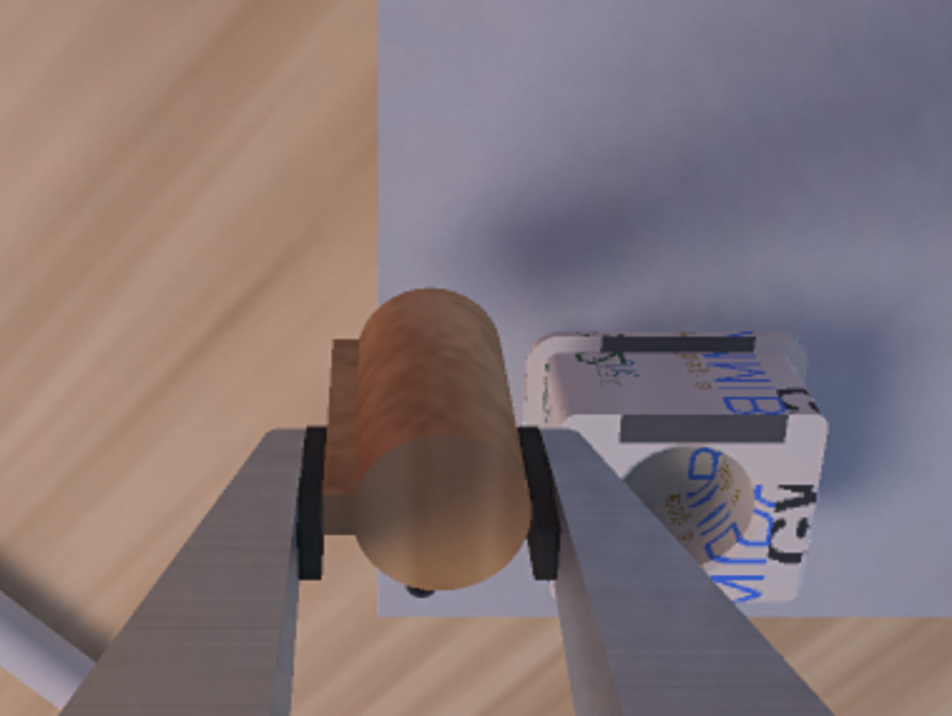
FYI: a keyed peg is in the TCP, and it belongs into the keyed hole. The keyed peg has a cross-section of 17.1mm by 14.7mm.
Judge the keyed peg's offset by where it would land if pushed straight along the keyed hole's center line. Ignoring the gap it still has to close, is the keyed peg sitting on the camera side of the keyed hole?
Yes
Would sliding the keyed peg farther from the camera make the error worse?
No
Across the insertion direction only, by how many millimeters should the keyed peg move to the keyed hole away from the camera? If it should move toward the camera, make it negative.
+25 mm
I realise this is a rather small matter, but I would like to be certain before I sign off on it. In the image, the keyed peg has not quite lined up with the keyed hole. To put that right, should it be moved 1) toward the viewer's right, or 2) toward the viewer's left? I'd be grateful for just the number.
1
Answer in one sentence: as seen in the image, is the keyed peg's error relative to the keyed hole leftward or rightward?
Its error is leftward.
